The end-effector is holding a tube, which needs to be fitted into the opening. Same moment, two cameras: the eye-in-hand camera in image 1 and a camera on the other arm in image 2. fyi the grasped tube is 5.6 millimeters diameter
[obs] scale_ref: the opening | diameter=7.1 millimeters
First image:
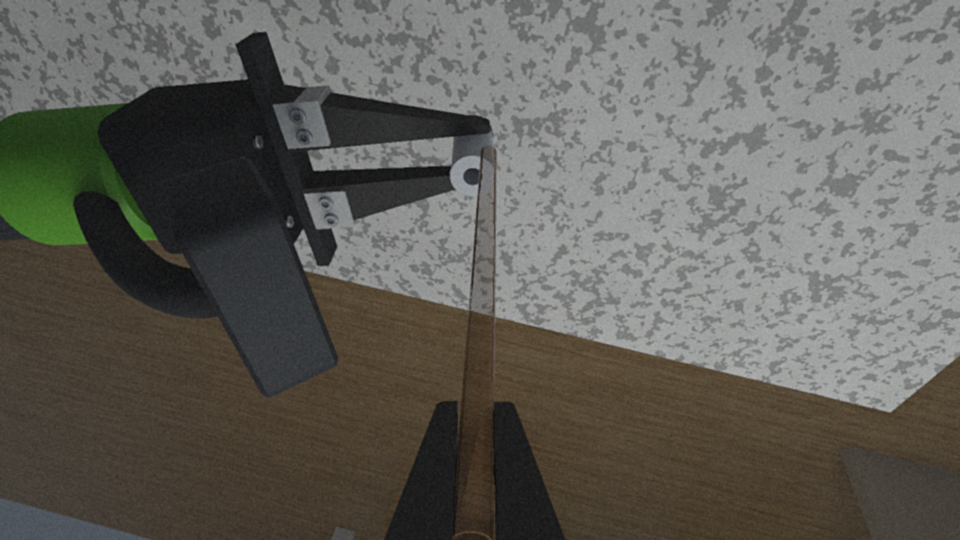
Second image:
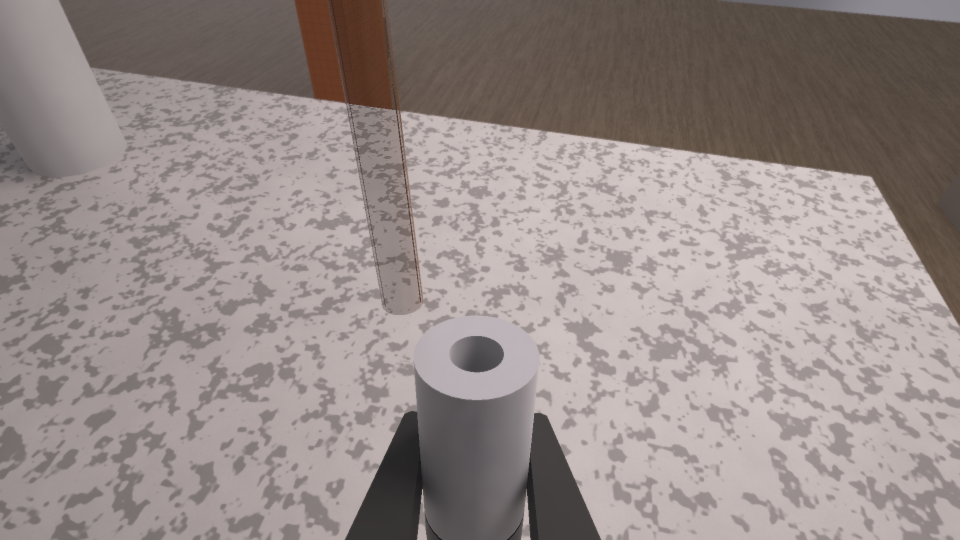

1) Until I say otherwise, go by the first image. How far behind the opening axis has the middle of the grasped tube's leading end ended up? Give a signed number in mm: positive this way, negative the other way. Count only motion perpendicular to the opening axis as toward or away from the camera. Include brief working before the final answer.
The first image: leading end at [488, 152], opening at [472, 176]
The second image: leading end at [402, 302], opening at [476, 353]
Let g be the gap along the axis, d the offset away from the first image's camera, and s the offset to the right in the first image
s ≈ 5.7 mm
In the first image it looks -8.1 mm out along the axis: 0.47 g + 0.88 d - 0.03 s = -8.1
In the second image it looks 6.7 mm out along the axis: 0.75 g - 0.06 d + 0.65 s = 6.7
Solving: g = 3.1 mm, d = -10.7 mm
Final answer: -10.7
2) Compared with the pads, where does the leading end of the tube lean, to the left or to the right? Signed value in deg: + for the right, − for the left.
2
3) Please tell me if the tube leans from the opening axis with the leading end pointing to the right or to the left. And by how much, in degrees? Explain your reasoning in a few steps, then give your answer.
Leading end at [488, 152]
50 mm back along its center line: [485, 227]
If it were straight, that would be at [491, 235]
The difference has a component of 6.5 px to the left
At about 3.81 px/mm, that's 6.5 / 3.81 = 1.7 mm
Its tail end leans asin(1.7 / 50) = 2° that way, so its leading end points to the right
Final answer: 2° right
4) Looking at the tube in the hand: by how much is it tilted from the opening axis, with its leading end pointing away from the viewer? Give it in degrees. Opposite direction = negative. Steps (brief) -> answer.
Leading end at [488, 152]
50 mm back along its center line: [485, 227]
If it were straight, that would be at [491, 235]
The difference has a component of 7.7 px toward the viewer
At about 3.17 px/mm, that's 7.7 / 3.17 = 2.4 mm
Its tail end leans asin(2.4 / 50) = 3° that way, so its leading end points away from the viewer
Final answer: 3
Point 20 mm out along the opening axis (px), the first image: [472, 205]
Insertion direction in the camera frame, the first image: [0.00, -0.62, 0.78]
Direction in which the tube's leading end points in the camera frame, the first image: [0.03, -0.58, 0.81]
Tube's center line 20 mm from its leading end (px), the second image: [381, 162]
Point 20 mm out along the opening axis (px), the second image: [478, 211]
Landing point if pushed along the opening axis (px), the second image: [404, 320]
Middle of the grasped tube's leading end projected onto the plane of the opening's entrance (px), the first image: [488, 148]
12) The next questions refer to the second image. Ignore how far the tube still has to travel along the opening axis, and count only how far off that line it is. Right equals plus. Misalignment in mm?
-9.5 mm
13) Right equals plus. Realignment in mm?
9.5 mm
